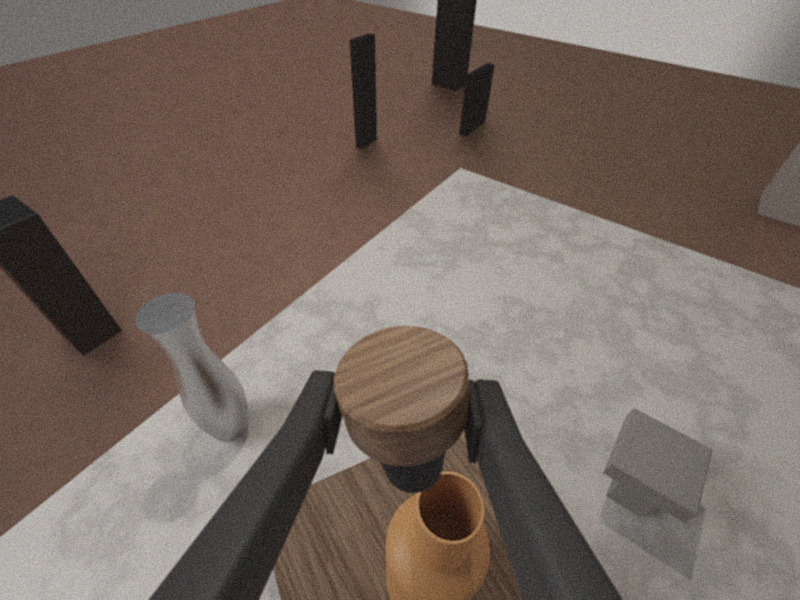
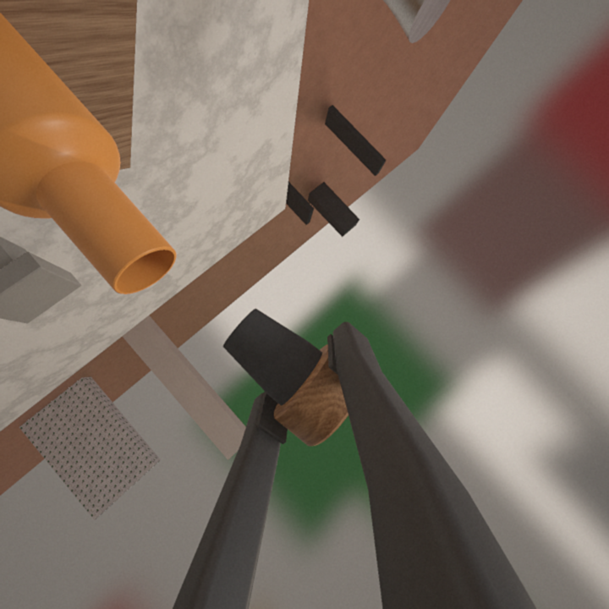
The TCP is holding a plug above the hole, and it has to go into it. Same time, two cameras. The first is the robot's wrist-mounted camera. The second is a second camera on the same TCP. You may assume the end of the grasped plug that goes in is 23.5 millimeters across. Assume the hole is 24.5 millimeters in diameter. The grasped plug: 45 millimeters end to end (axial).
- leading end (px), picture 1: [413, 464]
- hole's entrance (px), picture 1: [450, 505]
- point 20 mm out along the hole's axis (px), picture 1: [456, 486]
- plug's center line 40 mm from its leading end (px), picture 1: [402, 383]
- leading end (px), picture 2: [239, 327]
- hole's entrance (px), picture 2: [147, 271]
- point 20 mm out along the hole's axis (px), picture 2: [180, 309]
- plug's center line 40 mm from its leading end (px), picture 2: [325, 397]
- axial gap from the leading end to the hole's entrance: 42.3 mm
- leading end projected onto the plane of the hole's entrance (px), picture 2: [164, 242]
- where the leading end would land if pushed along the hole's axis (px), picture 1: [408, 508]
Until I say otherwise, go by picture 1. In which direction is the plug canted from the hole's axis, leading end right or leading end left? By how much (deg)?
right, 7.8°
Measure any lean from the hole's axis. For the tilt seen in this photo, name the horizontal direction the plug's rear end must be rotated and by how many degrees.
Right, 7.8°
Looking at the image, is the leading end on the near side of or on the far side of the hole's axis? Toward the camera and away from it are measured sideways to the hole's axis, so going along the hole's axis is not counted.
near side
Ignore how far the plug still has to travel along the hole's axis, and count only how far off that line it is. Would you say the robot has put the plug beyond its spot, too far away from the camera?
No
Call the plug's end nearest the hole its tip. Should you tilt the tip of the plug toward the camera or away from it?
away
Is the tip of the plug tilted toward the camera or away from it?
toward
